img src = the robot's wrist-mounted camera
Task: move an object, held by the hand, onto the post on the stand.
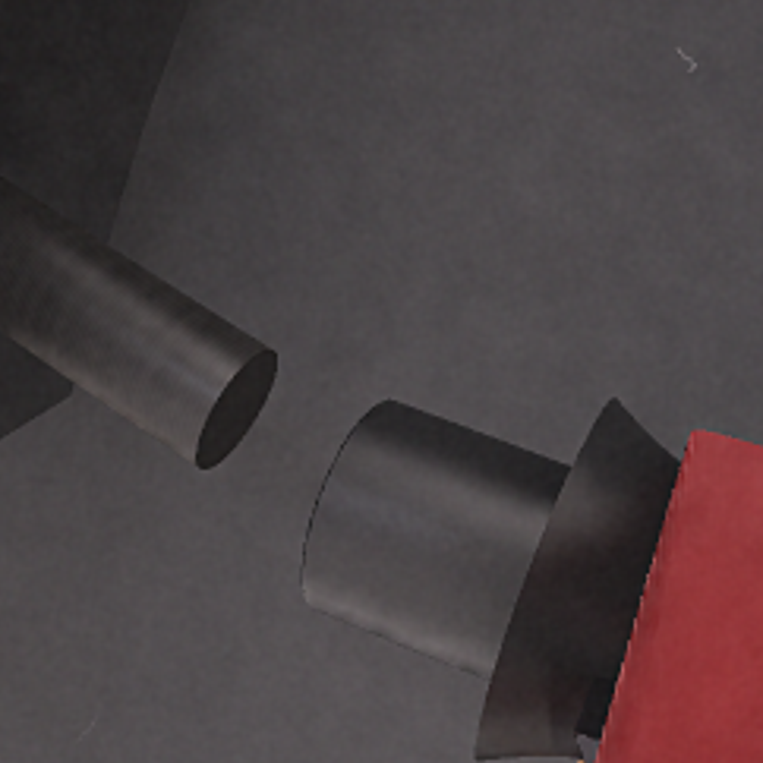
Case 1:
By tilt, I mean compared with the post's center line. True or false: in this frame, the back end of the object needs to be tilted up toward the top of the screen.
False
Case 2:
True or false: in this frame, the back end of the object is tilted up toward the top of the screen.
True
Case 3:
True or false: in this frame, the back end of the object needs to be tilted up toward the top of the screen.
False
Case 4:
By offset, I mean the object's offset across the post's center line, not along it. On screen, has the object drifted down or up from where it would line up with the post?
Down
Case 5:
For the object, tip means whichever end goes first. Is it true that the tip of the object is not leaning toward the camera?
Yes
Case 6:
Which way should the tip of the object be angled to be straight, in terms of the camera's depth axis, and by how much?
Toward the camera, 7°
